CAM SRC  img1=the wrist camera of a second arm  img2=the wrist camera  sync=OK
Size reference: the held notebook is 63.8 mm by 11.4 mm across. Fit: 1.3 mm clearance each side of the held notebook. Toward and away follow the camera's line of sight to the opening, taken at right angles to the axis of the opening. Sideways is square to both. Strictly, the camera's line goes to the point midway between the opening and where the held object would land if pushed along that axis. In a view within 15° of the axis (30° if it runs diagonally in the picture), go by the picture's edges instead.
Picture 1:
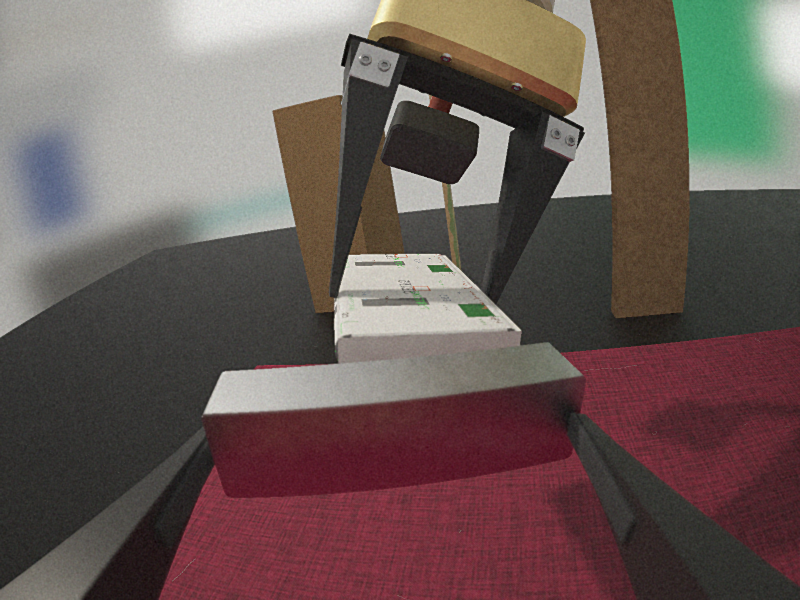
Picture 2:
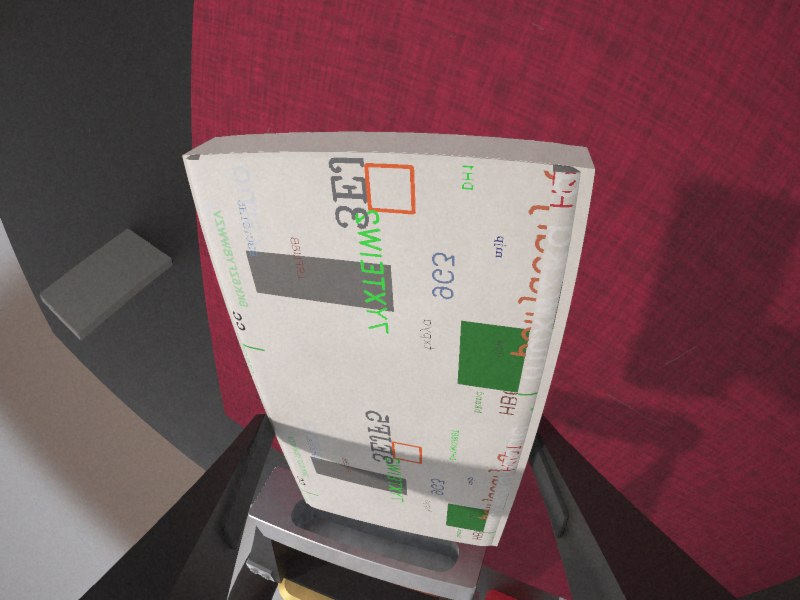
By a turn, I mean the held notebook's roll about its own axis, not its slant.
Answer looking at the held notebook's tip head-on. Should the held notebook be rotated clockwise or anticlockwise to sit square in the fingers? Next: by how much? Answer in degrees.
17° clockwise
